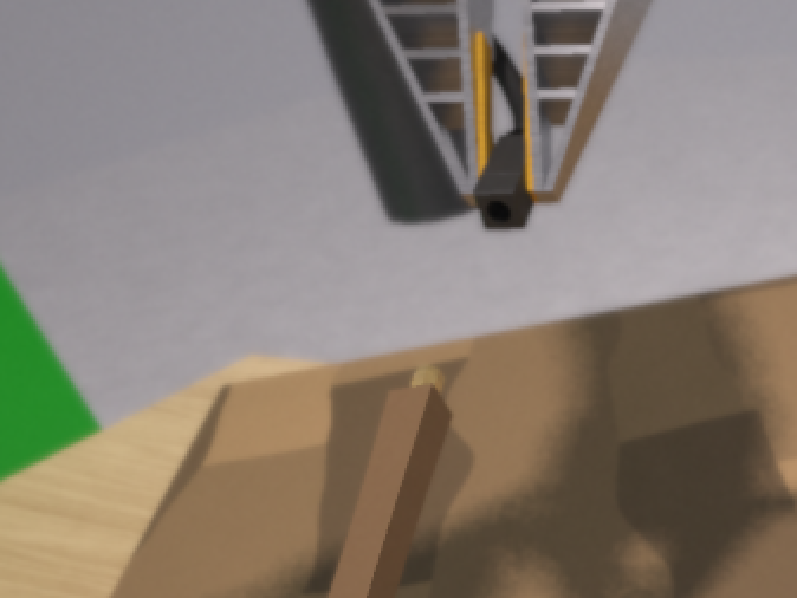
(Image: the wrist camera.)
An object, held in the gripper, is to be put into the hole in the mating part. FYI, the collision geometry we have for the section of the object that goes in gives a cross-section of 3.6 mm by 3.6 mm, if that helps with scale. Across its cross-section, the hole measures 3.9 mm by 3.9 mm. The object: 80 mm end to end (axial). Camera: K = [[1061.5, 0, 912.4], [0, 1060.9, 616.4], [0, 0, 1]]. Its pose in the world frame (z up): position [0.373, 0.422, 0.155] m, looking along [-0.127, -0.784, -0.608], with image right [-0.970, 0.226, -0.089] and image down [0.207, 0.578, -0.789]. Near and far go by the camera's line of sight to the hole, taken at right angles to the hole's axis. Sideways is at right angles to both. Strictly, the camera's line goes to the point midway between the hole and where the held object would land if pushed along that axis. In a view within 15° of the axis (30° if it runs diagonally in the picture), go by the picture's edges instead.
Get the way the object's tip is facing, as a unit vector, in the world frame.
[-0.17, -0.95, 0.27]
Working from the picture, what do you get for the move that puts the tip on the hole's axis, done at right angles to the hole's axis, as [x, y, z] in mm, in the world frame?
[0.0, 0.0, 0.1]
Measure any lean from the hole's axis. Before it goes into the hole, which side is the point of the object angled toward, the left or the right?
It's angled toward the left.
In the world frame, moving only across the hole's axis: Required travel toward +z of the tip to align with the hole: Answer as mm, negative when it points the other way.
0.1
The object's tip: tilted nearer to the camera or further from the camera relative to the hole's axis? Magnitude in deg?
Nearer, 5°
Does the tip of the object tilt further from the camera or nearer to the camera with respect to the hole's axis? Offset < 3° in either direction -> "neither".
Nearer
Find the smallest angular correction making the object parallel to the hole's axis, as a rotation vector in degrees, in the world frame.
[6, -1, 0]
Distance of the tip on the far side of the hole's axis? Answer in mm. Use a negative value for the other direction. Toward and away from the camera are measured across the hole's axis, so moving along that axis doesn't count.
0.0
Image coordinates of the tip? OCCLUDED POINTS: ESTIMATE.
(430, 374)
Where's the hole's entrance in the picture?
(498, 211)
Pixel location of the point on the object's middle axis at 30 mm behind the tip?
(379, 538)
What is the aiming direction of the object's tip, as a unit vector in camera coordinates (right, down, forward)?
[-0.07, -0.79, 0.60]
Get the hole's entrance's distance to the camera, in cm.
20.4 cm
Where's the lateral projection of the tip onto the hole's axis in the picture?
(429, 374)
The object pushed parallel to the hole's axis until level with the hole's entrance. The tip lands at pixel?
(498, 212)
